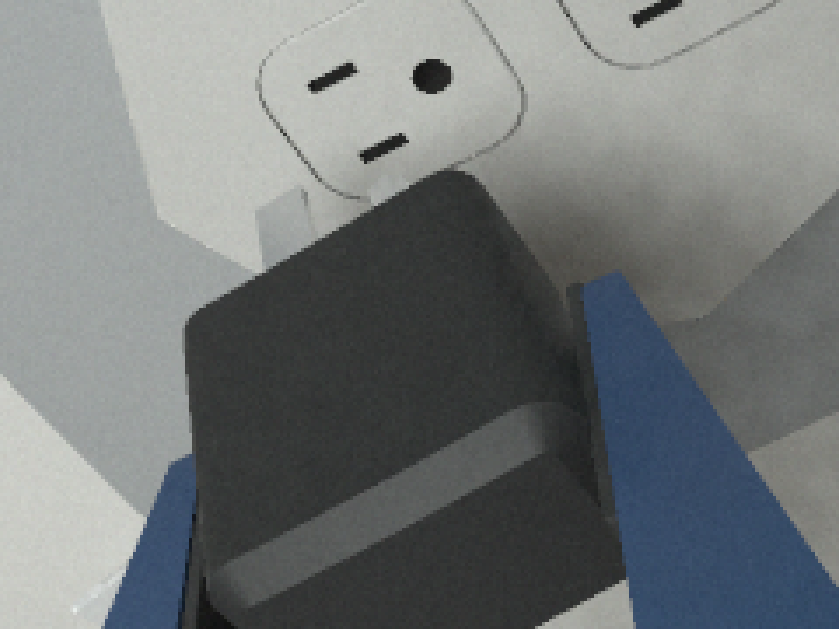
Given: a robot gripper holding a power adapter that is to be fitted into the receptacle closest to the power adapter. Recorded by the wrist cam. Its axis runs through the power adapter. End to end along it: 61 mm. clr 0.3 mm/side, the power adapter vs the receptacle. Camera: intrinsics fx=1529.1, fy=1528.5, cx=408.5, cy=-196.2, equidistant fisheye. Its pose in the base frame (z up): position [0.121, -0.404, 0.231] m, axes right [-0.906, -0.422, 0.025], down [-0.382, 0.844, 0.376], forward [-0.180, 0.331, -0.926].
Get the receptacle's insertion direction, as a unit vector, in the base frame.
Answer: [0.00, 0.00, -1.00]

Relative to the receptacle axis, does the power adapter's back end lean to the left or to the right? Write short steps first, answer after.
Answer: Tip at (346, 214)
50 mm back along its center line: (424, 507)
If it were straight, that would be at (342, 539)
The difference has a component of 83.0 px to the right
At about 11.08 px/mm, that's 83.0 / 11.08 = 7.5 mm
Its back end leans asin(7.5 / 50) = 9° that way, so its tip points to the left
Answer: Right

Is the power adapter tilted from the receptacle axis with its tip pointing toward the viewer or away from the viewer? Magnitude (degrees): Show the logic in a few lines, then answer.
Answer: Tip at (346, 214)
50 mm back along its center line: (424, 507)
If it were straight, that would be at (342, 539)
The difference has a component of 26.0 px toward the viewer
At about 7.0 px/mm, that's 26.0 / 7.0 = 3.7 mm
Its back end leans asin(3.7 / 50) = 4° that way, so its tip points away from the viewer
Answer: Away, 4°

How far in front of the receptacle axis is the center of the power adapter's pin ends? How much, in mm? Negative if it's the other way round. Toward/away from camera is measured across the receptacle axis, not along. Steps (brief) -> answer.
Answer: Tip at (346, 214), receptacle at (392, 96)
Gap along the axis ≈ 21.5 mm
Pushed straight in, it lands at (347, 114)
Its miss has a component of 17.4 px away from the viewer
Scale that way ≈ 6.46 px/mm
Offset = 17.4 / 6.46 = 2.7 mm
Answer: -2.7

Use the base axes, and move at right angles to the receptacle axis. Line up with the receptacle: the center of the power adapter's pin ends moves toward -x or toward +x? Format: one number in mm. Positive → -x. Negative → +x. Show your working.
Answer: Move to the right ≈ 5.7 mm, along [-0.91, -0.41, 0.00]
Move away from the viewer ≈ -2.7 mm, along [-0.41, 0.91, 0.00]
x: 5.7 × -0.91 + -2.7 × -0.41 = -4.1 mm
Answer: +4.1

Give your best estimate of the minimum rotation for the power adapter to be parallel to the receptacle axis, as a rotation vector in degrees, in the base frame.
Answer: [-7, 6, 0]

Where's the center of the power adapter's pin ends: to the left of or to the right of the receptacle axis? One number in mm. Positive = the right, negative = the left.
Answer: -5.7

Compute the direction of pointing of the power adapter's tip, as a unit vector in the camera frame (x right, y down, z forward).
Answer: [-0.17, -0.30, 0.94]

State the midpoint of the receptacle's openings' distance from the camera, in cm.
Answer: 19.7 cm

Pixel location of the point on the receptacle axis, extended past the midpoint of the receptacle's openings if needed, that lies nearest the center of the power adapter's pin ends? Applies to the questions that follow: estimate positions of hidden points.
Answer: (395, 196)

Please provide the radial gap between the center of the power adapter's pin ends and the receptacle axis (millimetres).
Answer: 6.3 mm
